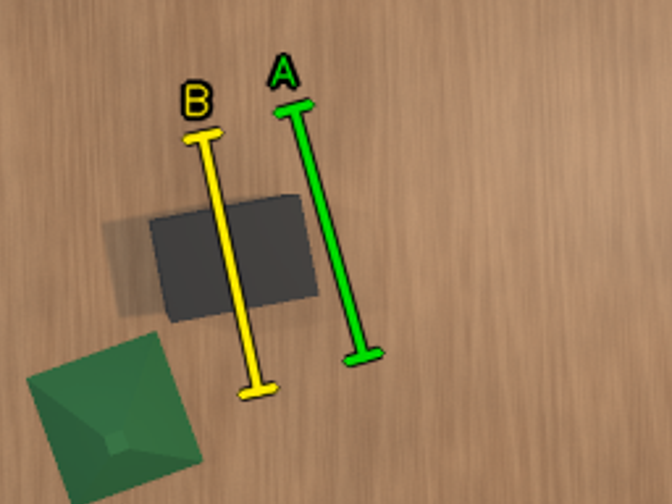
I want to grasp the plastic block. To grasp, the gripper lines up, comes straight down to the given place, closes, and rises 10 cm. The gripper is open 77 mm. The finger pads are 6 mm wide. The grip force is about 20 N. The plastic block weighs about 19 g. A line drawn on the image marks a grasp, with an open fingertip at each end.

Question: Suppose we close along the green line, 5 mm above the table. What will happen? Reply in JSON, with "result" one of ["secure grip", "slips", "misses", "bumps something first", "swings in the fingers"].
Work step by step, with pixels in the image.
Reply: Open fingertips: (293, 108) and (363, 357)
Way in: clear.
Between the pads: nothing. They close 5 mm to the side of it.
Answer: {"result": "misses"}
